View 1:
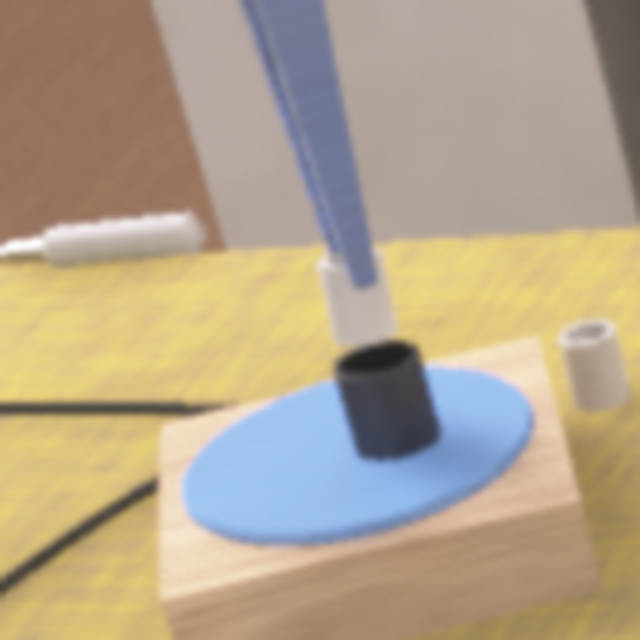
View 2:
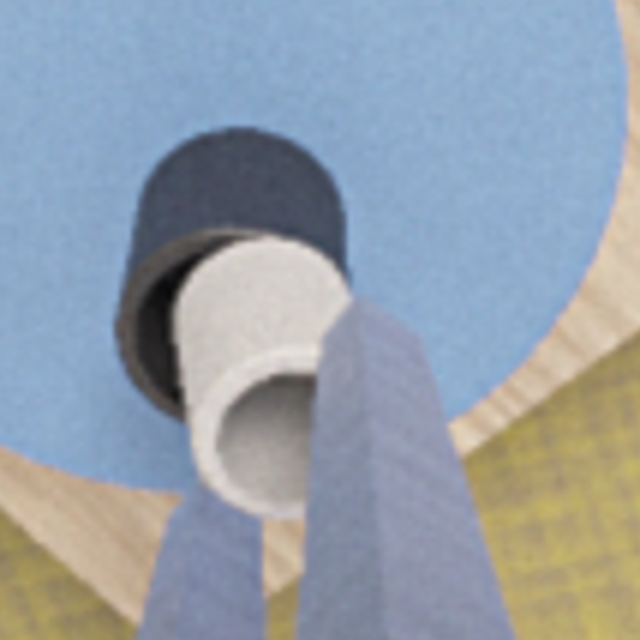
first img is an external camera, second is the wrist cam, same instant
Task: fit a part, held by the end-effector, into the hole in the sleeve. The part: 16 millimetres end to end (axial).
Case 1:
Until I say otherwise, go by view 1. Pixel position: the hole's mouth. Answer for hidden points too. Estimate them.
[375, 358]

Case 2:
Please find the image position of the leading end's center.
[366, 336]

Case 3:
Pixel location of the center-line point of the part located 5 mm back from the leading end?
[361, 311]

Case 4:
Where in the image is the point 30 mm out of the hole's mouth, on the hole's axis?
[336, 218]

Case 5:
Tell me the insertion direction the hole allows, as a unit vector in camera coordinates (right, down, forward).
[0.15, 0.85, 0.51]

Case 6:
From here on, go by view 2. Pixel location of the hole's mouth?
[231, 336]

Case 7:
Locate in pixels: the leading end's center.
[263, 320]

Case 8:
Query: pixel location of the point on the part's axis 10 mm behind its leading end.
[280, 390]

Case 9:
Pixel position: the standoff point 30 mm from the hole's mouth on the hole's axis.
[210, 595]

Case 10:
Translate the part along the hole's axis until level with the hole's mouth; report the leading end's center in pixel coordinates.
[265, 297]

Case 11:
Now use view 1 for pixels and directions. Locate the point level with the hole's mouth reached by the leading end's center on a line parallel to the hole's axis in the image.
[370, 351]

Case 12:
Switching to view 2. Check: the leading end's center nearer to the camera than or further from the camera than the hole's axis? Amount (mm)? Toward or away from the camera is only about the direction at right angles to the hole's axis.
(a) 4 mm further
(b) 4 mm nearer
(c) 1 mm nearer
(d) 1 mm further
b

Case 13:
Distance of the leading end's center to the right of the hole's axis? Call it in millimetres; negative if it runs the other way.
2

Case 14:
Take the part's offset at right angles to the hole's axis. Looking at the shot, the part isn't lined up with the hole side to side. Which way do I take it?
Left

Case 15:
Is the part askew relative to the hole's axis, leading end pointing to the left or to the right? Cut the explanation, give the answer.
left

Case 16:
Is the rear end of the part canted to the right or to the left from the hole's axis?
right

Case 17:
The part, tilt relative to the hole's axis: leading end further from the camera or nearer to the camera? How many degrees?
3 deg further

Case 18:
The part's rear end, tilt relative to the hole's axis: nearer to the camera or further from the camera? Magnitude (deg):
3 deg nearer

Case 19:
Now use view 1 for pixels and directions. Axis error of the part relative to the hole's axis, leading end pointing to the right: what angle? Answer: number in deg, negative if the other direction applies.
-4

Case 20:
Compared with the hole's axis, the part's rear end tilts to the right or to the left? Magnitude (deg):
4 deg right

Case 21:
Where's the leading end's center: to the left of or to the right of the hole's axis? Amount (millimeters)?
1 mm left

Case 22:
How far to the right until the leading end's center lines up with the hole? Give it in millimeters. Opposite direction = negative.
1
